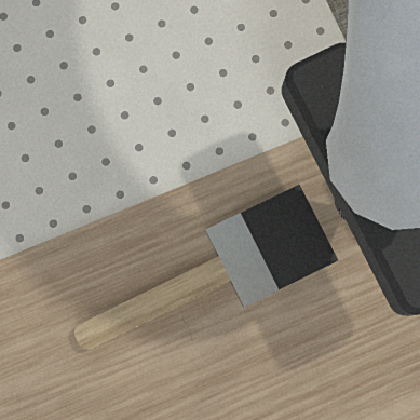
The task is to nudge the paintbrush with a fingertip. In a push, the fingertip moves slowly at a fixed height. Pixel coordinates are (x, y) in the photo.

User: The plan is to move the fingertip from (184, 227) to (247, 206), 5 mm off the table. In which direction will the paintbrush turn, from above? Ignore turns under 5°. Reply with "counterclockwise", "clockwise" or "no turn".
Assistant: no turn
